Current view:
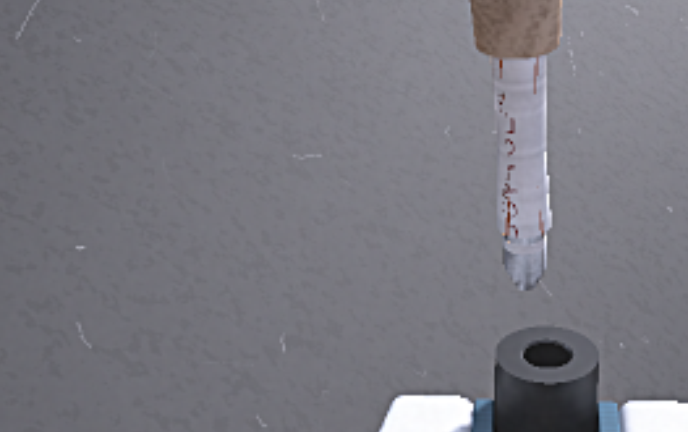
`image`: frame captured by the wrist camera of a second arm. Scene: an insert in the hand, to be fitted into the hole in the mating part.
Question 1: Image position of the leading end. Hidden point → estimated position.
[526, 284]

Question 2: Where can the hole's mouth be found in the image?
[547, 353]

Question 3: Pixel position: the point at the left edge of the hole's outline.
[523, 352]

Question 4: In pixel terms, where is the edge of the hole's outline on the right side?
[571, 354]

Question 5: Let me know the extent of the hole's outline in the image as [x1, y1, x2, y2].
[523, 340, 571, 366]

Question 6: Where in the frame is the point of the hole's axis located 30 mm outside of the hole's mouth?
[552, 109]

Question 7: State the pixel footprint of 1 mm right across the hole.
8.8

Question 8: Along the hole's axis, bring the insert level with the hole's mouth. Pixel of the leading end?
[525, 341]

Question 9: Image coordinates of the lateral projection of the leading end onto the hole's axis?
[548, 296]

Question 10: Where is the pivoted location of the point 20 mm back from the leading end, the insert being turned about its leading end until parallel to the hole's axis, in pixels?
[528, 122]

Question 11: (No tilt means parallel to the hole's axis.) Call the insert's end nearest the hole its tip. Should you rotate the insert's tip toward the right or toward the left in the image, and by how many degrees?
Toward the left, 3°

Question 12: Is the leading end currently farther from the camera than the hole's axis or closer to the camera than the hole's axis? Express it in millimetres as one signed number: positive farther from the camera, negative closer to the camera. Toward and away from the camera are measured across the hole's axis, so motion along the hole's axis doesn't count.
2

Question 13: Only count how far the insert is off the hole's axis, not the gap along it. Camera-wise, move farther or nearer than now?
Nearer

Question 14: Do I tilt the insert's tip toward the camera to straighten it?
Yes.

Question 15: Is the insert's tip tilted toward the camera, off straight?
No.
